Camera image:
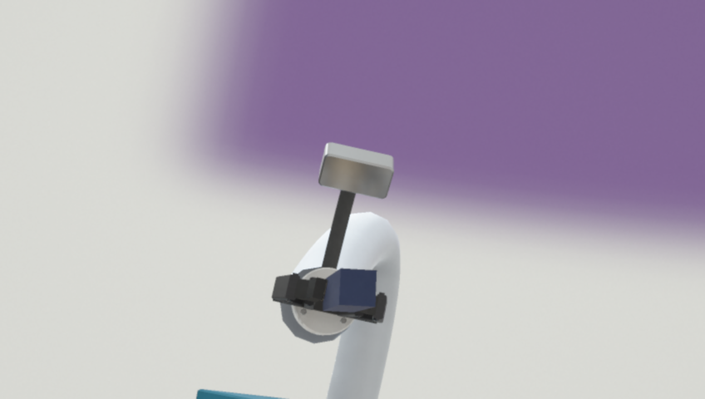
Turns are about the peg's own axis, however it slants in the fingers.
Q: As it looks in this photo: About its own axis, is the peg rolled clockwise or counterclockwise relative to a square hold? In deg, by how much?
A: Counterclockwise, 9 degrees

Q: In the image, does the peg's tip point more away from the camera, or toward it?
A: Toward
